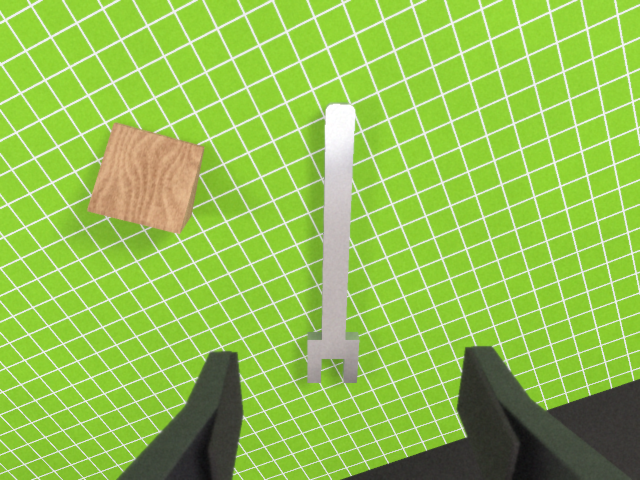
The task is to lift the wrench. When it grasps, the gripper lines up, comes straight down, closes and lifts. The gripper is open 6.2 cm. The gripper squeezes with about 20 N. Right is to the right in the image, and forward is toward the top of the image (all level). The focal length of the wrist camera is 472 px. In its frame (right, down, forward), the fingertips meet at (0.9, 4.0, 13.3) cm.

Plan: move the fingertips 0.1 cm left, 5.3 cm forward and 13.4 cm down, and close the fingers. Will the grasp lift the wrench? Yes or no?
Yes

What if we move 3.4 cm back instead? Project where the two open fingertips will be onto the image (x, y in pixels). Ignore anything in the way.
(248, 470) and (447, 465)

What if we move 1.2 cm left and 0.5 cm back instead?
(198, 399) and (415, 394)

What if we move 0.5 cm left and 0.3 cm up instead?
(222, 390) and (447, 386)
